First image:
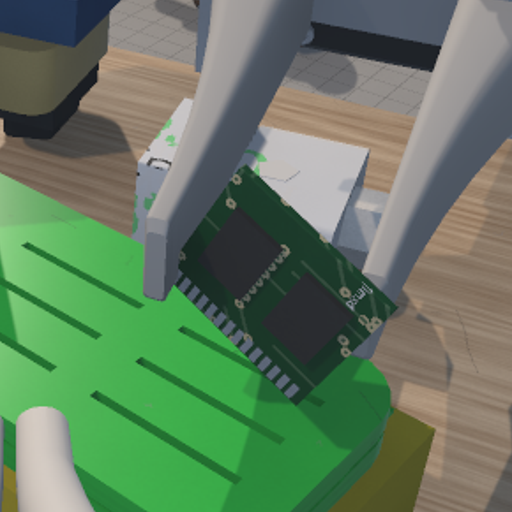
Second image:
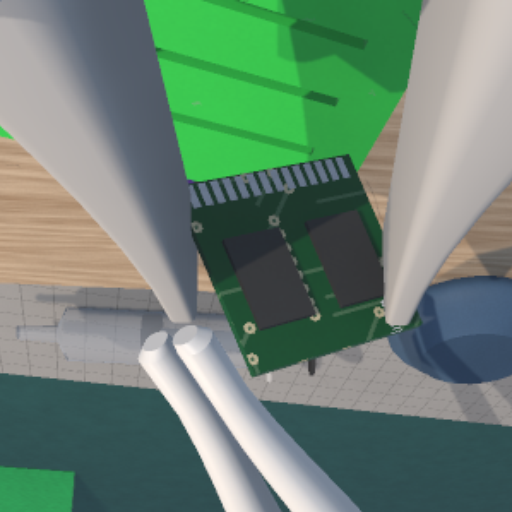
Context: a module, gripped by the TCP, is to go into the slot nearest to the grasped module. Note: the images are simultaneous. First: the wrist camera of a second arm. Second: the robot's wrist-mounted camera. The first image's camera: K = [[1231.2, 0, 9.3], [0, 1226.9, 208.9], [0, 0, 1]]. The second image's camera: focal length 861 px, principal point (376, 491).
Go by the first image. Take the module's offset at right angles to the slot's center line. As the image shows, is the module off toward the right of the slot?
Yes

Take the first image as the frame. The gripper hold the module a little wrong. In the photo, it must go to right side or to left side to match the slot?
Left side

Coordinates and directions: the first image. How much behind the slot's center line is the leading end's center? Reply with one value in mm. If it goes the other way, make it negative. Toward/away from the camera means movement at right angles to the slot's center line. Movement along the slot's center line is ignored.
-2.5

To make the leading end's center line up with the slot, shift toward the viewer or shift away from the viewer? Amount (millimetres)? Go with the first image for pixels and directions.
2.5 mm away

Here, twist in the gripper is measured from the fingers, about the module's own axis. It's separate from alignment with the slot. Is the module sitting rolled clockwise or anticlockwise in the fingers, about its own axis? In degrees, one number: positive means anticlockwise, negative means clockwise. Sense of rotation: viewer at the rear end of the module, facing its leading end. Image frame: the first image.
-20

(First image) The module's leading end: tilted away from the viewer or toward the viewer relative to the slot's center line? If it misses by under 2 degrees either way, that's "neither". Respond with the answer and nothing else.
Away

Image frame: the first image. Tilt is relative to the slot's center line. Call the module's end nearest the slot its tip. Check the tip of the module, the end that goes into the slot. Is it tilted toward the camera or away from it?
Away from it

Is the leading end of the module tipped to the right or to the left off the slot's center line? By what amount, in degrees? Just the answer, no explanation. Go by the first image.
20 degrees left

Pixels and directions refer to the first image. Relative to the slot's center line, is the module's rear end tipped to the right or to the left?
Right
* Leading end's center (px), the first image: (230, 337)
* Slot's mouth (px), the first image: (207, 398)
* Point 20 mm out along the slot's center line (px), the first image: (219, 307)
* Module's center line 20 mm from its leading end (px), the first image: (285, 273)
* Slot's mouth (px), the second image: (247, 77)
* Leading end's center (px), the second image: (264, 171)
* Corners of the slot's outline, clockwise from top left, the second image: (150, 45), (339, 98), (335, 106), (148, 54)
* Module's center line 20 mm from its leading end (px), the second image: (314, 287)
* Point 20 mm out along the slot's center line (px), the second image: (244, 183)
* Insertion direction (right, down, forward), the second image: [-0.03, -0.95, 0.31]
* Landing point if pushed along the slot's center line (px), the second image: (265, 87)
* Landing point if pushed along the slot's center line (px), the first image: (220, 410)

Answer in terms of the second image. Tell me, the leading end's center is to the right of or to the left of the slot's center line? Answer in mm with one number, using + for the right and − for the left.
3.0

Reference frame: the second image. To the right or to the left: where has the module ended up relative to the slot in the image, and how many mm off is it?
To the right, 3.0 mm
